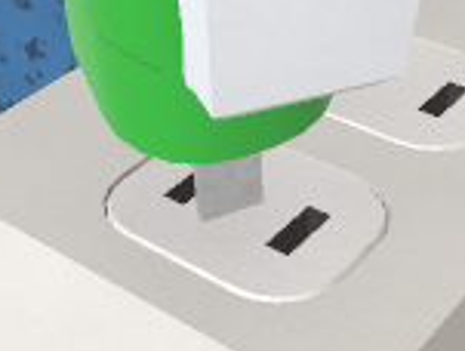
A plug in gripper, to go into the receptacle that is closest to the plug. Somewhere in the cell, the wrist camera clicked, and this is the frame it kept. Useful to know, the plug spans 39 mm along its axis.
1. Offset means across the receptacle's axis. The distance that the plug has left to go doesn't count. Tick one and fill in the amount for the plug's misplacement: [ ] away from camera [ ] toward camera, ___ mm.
Away from camera, 3 mm
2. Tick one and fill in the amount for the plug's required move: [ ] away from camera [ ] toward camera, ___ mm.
Toward camera, 3 mm
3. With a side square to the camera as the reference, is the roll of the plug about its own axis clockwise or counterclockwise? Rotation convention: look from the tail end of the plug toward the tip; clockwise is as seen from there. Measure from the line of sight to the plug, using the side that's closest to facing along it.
counterclockwise
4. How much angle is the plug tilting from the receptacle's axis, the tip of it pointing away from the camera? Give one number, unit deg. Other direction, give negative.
12.6
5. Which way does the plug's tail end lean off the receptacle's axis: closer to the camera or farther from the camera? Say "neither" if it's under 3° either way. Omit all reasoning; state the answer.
closer
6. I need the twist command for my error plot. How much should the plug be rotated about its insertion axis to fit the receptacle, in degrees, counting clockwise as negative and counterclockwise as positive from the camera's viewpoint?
30.8°
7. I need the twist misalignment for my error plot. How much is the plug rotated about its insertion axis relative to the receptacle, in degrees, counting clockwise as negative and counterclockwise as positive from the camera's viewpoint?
-30.8°
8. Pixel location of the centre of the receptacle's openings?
(246, 205)
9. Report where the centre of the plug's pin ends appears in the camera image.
(206, 164)
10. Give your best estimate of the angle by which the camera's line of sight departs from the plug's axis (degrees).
41.3°
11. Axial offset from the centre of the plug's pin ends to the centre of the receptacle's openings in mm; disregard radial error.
3 mm
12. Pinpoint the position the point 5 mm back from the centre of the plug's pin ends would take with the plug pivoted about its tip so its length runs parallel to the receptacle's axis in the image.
(205, 123)
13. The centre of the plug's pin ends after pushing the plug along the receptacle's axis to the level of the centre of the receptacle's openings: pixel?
(207, 186)
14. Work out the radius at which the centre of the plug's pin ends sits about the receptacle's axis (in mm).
5 mm
